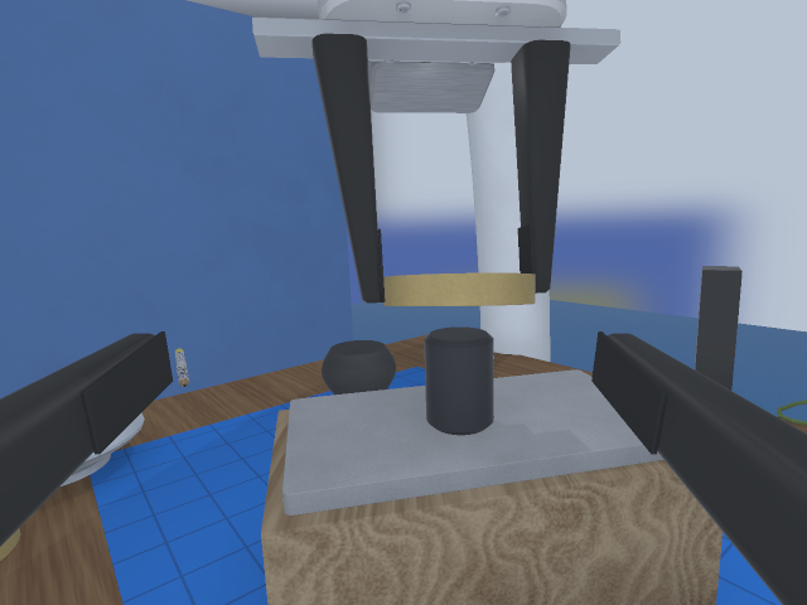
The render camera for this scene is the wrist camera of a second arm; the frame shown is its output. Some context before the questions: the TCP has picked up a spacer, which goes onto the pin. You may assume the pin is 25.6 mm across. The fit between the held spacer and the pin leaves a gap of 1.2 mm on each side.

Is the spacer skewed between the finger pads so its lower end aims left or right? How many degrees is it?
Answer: left, 2.4°

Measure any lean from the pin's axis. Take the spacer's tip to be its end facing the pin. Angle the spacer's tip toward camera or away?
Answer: away

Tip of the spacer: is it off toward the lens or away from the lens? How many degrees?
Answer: Toward the lens, 9.2°
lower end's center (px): (457, 304)
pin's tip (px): (458, 333)
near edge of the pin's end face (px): (458, 341)
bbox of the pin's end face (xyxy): [429, 326, 488, 341]
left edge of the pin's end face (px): (429, 333)
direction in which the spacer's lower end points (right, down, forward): [0.02, 1.00, 0.02]
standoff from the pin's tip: 11.2 mm
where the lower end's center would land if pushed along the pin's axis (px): (458, 334)
